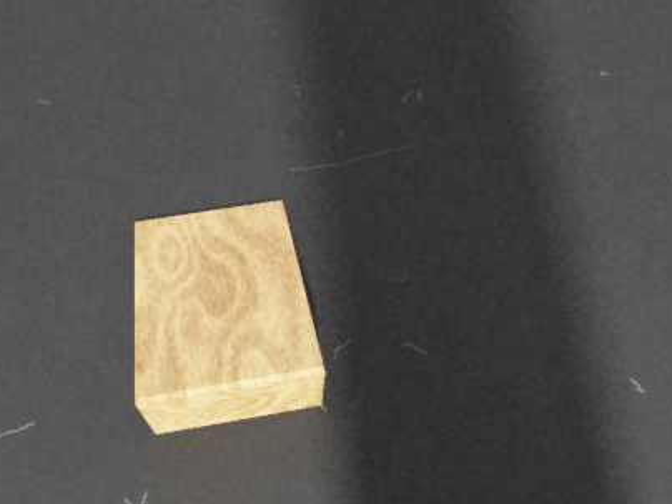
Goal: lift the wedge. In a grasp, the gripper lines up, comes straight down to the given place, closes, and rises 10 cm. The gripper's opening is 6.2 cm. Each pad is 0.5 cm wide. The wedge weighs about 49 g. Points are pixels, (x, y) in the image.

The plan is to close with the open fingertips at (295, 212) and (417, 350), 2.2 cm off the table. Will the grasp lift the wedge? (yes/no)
no
